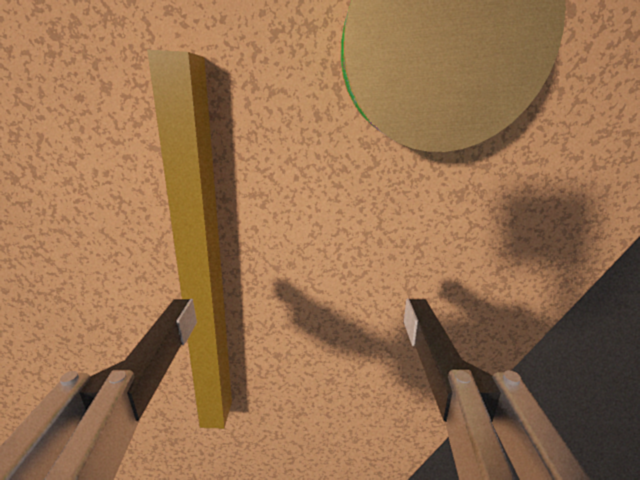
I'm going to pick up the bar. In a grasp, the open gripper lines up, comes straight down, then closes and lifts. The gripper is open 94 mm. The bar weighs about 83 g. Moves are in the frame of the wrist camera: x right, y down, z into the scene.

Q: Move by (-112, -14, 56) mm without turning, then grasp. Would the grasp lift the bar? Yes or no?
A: No

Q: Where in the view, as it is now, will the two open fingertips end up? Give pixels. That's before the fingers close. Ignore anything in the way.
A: (45, 269) and (199, 268)

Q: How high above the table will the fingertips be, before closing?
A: 6 mm

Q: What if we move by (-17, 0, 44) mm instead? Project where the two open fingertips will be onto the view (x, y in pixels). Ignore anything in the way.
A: (194, 294) and (356, 294)

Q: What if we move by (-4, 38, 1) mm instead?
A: (187, 395) and (396, 395)

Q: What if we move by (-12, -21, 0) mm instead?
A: (168, 263) and (378, 263)

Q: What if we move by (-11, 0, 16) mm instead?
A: (184, 303) and (374, 303)
